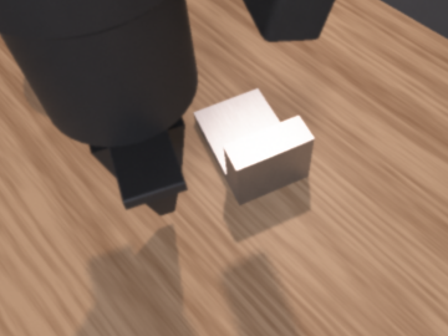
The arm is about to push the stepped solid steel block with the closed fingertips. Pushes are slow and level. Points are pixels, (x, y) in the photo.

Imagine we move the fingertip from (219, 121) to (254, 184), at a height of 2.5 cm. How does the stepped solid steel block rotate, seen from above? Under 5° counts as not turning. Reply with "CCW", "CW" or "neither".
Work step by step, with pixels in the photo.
In the photo, it goes mostly down.
The center of mass is at (257, 149). Projected to the push's height, it's at (257, 138).
The push's line passes left of the center of mass.
Pushing down, left of the center of mass, turns it counterclockwise.
Answer: CCW
